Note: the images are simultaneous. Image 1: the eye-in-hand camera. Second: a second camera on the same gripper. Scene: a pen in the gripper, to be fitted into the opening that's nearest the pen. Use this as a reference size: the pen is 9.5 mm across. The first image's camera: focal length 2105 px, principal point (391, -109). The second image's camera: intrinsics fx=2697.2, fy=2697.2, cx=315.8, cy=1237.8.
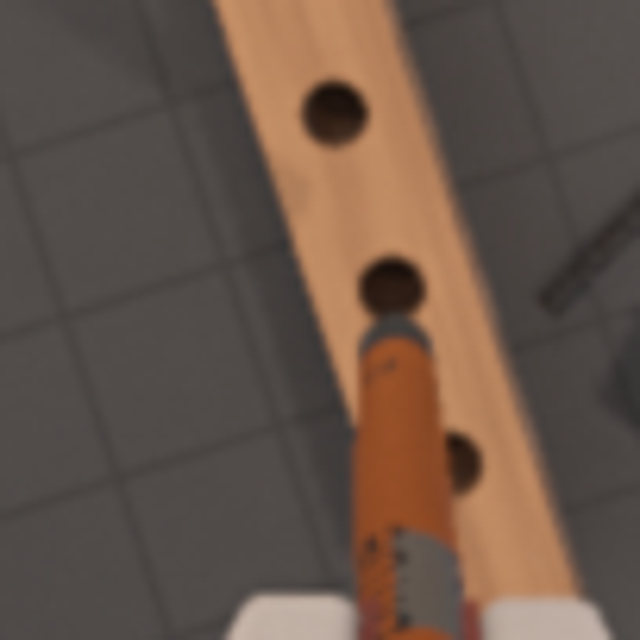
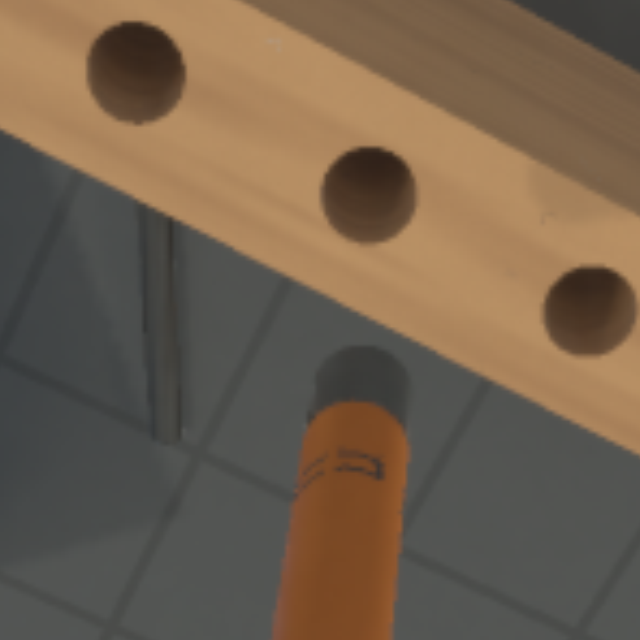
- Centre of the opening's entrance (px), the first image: (392, 289)
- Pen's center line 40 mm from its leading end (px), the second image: (336, 599)
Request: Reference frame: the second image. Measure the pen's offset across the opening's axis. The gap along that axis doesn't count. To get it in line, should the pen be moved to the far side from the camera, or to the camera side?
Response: To the camera side, 1.6 mm.
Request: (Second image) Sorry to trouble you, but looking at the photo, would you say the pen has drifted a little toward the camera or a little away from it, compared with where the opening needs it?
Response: away
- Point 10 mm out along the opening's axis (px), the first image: (390, 304)
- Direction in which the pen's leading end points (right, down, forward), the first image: [-0.01, -0.04, 1.00]
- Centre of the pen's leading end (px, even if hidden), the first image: (395, 350)
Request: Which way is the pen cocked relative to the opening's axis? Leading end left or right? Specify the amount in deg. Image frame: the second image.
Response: Right, 2°
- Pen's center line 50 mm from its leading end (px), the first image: (402, 479)
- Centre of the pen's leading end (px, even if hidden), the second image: (363, 389)
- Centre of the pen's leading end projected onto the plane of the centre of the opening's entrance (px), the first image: (399, 282)
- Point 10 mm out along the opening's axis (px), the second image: (367, 233)
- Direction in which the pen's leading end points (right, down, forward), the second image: [0.07, -0.67, 0.74]
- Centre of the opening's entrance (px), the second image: (368, 195)
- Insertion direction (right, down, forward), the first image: [0.02, -0.01, 1.00]
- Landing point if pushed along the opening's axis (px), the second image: (368, 211)
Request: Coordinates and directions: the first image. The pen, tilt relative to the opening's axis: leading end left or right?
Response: Left
